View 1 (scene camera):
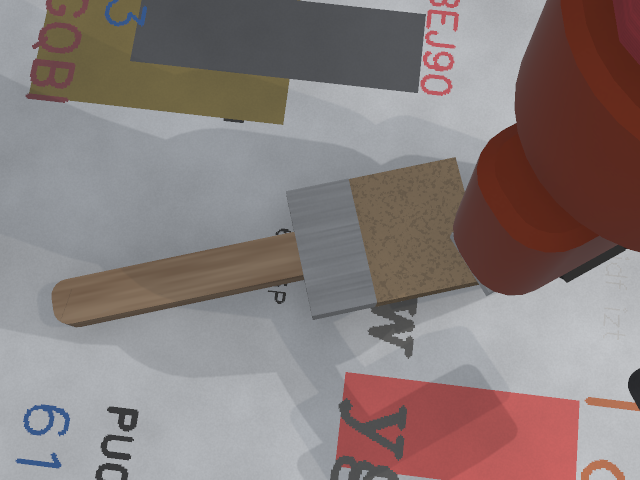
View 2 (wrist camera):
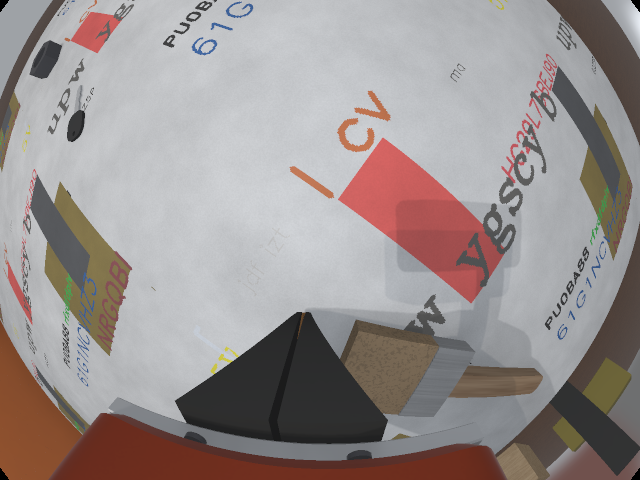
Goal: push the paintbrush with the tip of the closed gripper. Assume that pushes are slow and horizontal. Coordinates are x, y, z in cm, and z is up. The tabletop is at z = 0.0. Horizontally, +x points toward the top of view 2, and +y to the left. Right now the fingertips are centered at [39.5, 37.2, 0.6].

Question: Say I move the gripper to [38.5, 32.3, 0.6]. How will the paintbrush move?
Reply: It slides, and turns clockwise by about 5° (seen from above).

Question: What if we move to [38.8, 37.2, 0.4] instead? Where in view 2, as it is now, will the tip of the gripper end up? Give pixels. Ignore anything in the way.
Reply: [304, 331]

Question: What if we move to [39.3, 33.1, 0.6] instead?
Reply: [388, 323]
